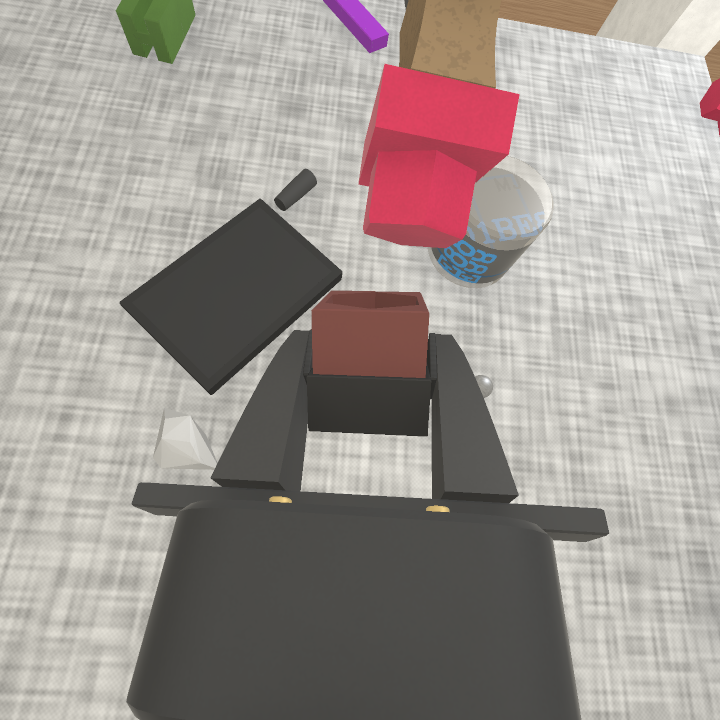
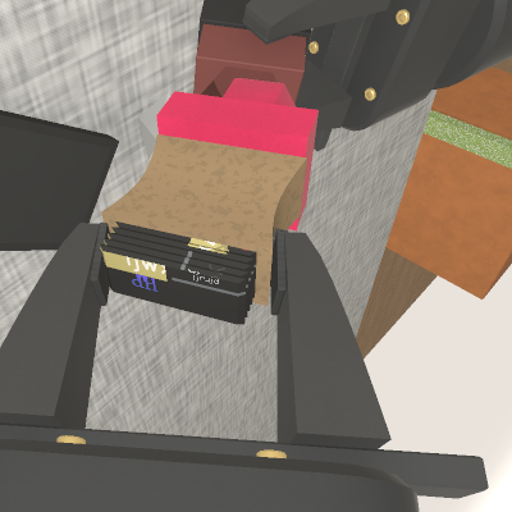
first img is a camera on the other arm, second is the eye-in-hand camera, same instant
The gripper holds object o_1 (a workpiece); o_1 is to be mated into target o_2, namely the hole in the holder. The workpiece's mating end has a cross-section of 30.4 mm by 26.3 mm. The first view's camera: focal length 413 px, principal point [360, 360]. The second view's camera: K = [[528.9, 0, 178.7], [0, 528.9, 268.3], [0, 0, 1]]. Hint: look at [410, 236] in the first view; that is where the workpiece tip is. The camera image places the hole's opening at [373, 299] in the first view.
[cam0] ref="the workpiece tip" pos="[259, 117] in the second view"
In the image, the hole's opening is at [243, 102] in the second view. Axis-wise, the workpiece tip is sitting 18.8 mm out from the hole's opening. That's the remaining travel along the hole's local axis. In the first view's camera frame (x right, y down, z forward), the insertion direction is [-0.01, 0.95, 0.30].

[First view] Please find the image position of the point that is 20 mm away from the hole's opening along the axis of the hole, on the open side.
[374, 231]
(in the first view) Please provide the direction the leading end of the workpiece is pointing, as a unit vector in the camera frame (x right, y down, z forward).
[-0.15, 0.98, 0.09]
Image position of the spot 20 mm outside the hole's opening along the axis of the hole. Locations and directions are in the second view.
[237, 142]
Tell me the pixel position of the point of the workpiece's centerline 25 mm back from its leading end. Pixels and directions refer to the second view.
[235, 163]
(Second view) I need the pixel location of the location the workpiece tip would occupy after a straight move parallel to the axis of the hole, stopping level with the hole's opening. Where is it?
[263, 79]
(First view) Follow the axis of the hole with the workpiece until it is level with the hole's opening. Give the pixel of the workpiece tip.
[407, 303]
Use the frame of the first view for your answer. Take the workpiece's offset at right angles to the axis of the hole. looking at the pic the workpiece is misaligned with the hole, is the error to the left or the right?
to the right
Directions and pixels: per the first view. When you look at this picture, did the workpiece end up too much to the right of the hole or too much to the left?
right
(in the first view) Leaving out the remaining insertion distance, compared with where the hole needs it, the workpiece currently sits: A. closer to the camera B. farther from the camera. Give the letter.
A
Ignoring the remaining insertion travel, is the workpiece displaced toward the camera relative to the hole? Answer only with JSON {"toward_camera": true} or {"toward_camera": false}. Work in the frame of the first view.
{"toward_camera": true}
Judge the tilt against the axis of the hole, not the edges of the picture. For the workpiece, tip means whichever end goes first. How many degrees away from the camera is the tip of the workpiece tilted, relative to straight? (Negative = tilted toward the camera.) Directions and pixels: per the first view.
-13°
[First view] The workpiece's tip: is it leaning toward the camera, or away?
toward
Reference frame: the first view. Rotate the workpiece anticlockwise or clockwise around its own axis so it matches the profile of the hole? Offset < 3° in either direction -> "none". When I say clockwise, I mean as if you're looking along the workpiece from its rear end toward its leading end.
Clockwise
